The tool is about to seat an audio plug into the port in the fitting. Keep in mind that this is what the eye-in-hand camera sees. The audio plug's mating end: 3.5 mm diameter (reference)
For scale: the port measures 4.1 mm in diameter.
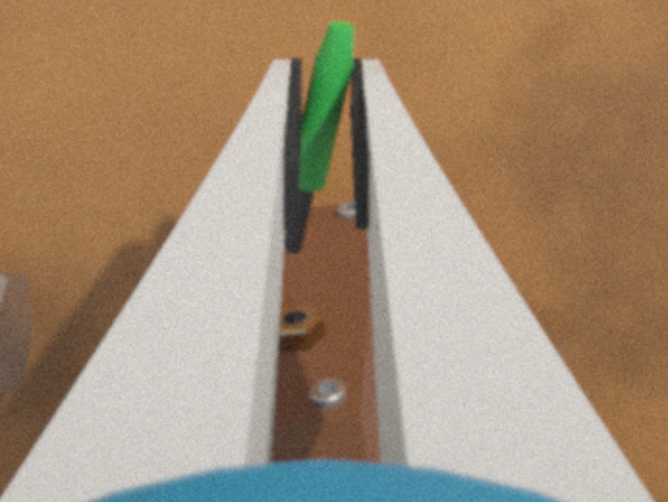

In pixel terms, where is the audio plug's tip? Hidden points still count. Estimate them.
(291, 250)
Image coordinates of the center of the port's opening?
(294, 317)
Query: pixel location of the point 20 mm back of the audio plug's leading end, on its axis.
(314, 150)
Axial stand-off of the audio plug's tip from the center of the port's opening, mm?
11.3 mm
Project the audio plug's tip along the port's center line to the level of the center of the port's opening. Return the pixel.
(300, 308)
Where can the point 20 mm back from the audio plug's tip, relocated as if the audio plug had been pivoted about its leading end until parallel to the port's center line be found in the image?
(274, 144)
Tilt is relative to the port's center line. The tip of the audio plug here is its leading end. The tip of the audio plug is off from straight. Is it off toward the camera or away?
away
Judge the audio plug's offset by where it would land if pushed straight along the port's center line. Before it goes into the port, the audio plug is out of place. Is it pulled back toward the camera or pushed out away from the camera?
Pushed out
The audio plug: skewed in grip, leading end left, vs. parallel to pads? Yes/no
Yes
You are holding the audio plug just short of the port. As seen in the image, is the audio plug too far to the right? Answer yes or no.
Yes
